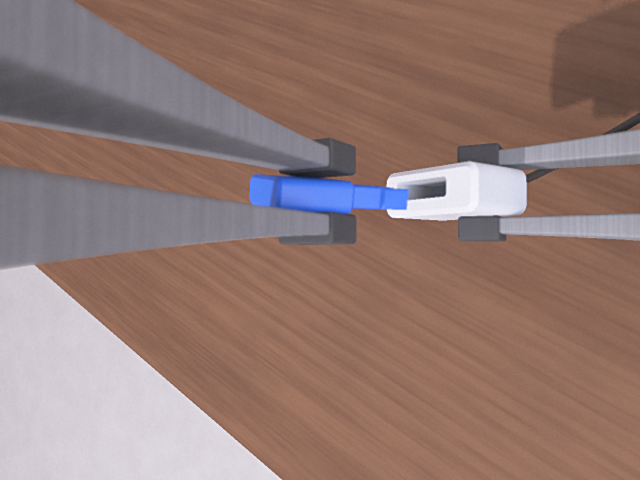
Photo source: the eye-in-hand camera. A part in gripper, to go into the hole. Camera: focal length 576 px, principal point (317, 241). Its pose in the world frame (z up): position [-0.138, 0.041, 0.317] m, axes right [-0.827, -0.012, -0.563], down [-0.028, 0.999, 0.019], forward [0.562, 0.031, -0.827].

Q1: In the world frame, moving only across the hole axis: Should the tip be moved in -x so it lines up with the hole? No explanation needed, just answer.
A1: no
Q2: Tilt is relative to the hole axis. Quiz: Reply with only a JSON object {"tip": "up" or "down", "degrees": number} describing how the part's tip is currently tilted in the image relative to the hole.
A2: {"tip": "up", "degrees": 2}
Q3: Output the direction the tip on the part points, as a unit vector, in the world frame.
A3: [-0.53, 0.01, -0.85]
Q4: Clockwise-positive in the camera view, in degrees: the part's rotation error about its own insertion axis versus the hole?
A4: 10°
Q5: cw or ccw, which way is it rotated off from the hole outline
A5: cw
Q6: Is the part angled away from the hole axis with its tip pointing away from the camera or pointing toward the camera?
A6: toward
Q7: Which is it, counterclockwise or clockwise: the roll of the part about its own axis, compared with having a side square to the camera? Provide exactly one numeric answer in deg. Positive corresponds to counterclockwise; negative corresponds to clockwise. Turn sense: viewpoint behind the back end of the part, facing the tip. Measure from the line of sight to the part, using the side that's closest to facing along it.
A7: -3
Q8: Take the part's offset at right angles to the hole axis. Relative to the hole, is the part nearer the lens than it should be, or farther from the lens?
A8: Nearer
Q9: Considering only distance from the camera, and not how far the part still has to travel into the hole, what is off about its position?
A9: It is too close to the camera
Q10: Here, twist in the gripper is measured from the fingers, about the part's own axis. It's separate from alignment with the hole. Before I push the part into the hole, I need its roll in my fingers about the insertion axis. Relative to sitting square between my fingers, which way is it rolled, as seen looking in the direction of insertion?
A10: Clockwise
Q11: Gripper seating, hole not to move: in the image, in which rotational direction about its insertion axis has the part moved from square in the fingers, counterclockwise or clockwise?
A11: Clockwise
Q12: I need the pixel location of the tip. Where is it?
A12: (390, 197)
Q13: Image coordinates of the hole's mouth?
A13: (420, 189)
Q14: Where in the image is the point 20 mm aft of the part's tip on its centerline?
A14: (334, 194)
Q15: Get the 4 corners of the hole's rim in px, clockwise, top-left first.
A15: (396, 182), (446, 175), (446, 196), (396, 201)
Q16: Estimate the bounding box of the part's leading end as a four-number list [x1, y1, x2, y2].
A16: [374, 185, 408, 210]
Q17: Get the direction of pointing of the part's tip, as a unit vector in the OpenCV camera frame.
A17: [0.91, 0.01, 0.41]
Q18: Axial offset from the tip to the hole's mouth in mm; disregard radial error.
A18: 23.2 mm
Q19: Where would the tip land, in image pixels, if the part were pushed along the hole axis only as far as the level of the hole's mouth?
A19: (437, 201)
